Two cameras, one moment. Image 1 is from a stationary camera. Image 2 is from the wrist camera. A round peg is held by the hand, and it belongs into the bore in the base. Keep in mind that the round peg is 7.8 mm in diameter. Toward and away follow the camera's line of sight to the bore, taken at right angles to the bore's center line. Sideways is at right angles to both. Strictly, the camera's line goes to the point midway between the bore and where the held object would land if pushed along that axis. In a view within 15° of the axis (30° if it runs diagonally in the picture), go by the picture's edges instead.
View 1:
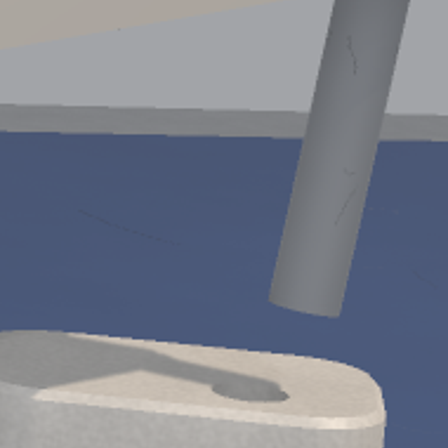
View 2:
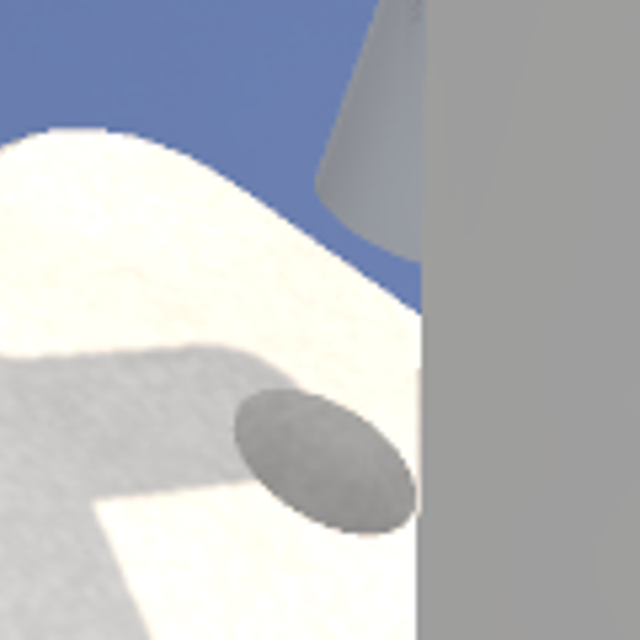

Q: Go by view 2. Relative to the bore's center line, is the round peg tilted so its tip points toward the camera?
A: Yes
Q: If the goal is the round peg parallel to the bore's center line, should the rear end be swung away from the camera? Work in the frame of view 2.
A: No
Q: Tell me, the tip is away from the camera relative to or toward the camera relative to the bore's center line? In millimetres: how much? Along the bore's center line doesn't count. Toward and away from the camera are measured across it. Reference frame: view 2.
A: 5 mm away
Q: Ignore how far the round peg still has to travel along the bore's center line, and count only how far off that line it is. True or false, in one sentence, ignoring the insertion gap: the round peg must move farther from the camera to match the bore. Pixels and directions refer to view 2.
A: False, it must not move farther from the camera.
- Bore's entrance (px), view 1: (250, 392)
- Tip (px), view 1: (303, 307)
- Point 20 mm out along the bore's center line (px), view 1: (268, 212)
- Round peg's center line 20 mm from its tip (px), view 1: (343, 128)
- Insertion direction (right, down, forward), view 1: [-0.07, 0.98, 0.18]
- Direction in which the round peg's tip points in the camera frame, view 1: [-0.19, 0.97, 0.12]
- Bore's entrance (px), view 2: (324, 459)
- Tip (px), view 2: (397, 215)
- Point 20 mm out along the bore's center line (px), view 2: (483, 88)
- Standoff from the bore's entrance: 9 mm
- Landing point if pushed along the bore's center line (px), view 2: (327, 381)
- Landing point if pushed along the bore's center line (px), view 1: (294, 392)
